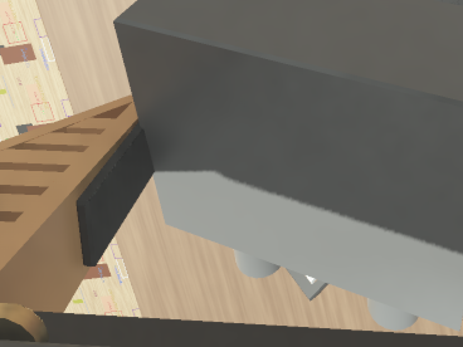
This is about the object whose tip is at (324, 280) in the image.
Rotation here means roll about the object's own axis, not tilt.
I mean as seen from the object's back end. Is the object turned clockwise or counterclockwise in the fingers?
clockwise
